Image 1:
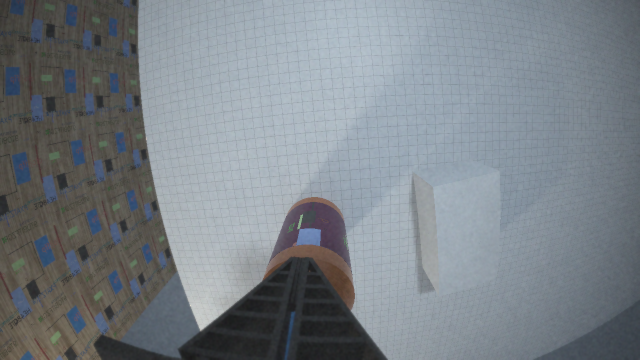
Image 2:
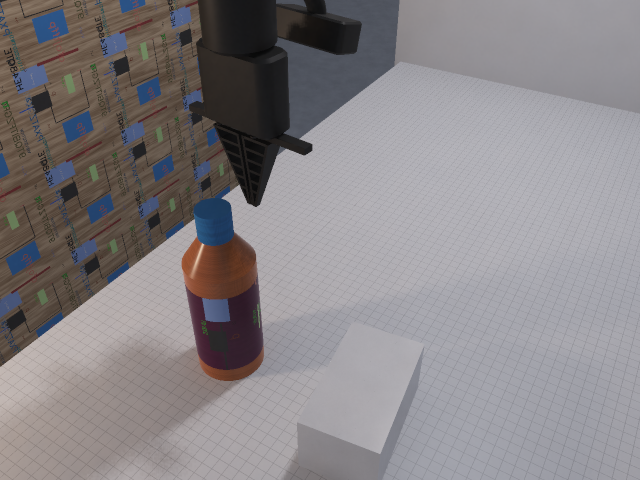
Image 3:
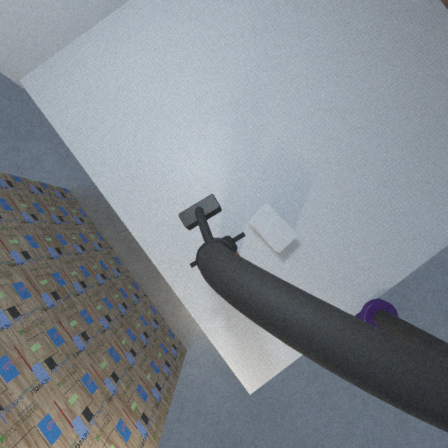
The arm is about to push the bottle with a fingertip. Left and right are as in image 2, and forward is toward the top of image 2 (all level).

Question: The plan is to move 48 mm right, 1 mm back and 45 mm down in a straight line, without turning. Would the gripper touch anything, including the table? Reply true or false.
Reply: false
